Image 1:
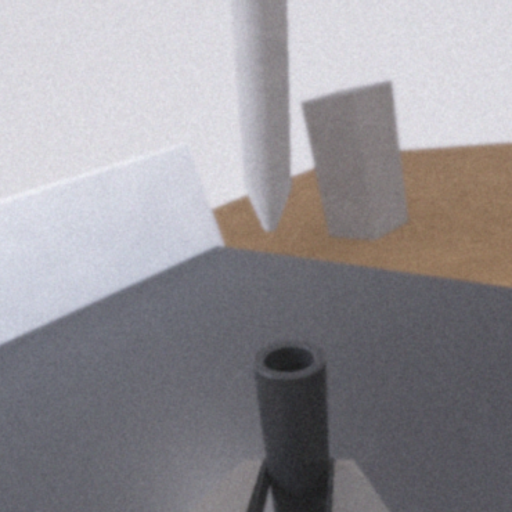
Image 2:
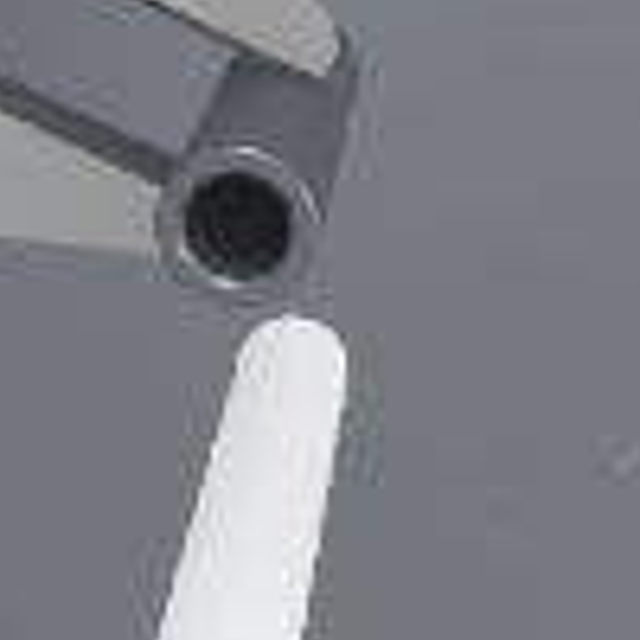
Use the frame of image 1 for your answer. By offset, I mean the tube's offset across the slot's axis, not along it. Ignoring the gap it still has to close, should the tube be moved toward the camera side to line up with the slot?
Yes
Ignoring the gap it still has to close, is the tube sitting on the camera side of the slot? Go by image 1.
No
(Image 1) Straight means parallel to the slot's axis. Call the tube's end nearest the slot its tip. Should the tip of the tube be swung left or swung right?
It should be swung right.
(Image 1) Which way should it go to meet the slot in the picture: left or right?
Right
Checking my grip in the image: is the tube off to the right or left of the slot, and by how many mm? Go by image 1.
Left, 1.4 mm
